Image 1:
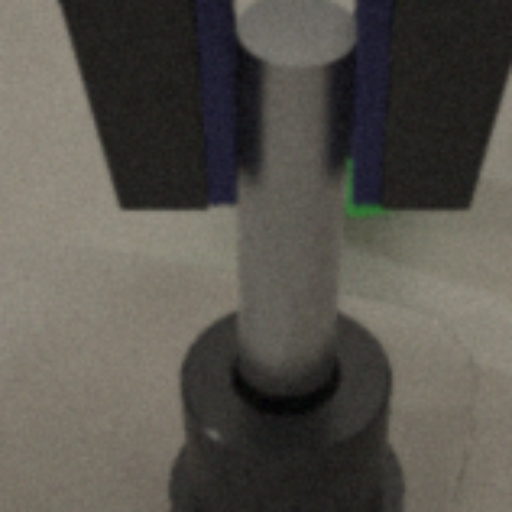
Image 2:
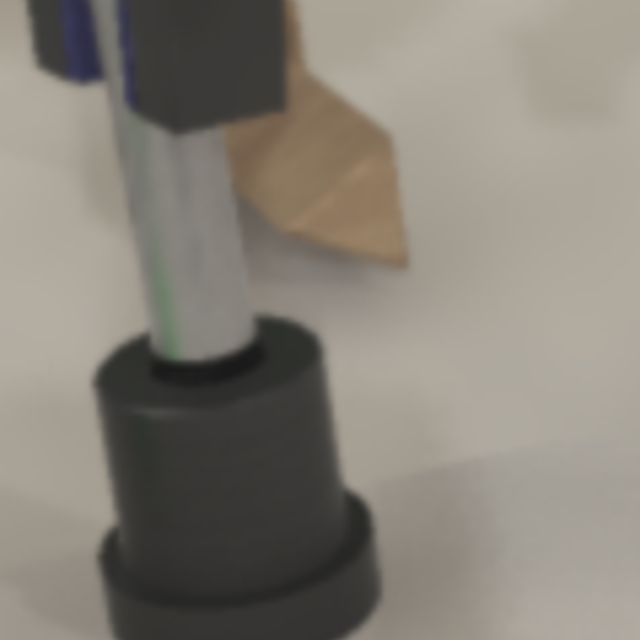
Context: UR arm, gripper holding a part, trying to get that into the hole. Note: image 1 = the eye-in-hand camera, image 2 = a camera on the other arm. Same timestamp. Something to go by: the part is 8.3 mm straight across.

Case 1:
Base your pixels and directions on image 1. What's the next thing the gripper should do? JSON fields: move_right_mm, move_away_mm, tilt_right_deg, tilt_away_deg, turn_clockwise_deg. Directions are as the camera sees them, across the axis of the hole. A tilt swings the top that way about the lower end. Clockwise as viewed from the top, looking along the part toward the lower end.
{"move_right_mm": 0.0, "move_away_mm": 0.0, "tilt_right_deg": -2, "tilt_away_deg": 0, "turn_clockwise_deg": 0}
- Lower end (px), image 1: x=285, y=359
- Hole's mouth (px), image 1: x=285, y=373
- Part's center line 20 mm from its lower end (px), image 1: x=292, y=178
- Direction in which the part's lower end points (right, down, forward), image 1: [-0.03, 0.59, 0.80]
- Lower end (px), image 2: x=204, y=338
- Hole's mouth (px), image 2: x=207, y=359
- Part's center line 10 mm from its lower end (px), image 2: x=183, y=220
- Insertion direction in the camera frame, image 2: [0.14, 0.95, 0.27]
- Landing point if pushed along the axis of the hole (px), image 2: x=207, y=359
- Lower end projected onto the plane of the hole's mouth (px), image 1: x=285, y=373
